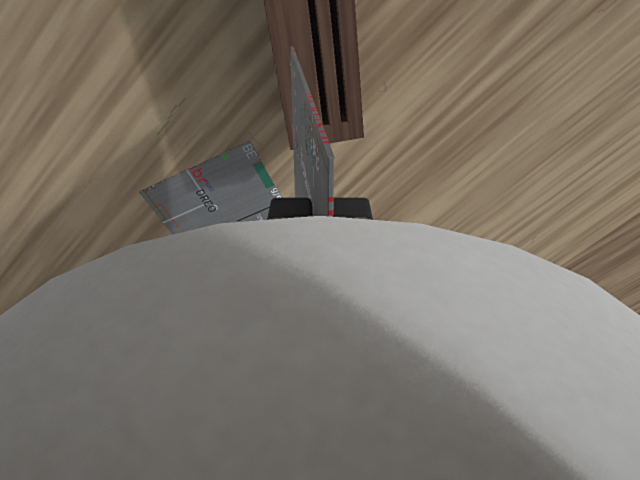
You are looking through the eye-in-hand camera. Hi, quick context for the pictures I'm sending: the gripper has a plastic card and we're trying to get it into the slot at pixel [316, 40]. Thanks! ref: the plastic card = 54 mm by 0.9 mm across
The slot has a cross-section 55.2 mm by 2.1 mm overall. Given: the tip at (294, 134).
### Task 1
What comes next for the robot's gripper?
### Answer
Tilt the plastic card's rear end 5° further from the camera, pivoting on its tip. Roll it 7° anticlockwise, as seen from its rear end. Shift the plastic card 15.6 mm to the right and 23.6 mm nearer to the camera. Then guide it straight in.
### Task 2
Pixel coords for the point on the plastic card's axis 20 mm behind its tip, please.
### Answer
(299, 158)
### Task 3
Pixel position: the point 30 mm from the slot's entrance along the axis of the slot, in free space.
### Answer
(331, 70)
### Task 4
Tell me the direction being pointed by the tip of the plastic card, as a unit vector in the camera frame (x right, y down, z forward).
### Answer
[-0.12, -0.53, 0.84]
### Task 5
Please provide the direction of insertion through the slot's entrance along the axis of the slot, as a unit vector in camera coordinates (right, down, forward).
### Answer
[-0.13, -0.59, 0.79]
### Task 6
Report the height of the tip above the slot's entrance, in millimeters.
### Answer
6.7
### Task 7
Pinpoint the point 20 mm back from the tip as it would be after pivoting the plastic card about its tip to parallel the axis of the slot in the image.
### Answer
(300, 163)
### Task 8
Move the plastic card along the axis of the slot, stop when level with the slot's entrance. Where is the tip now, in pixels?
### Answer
(292, 126)
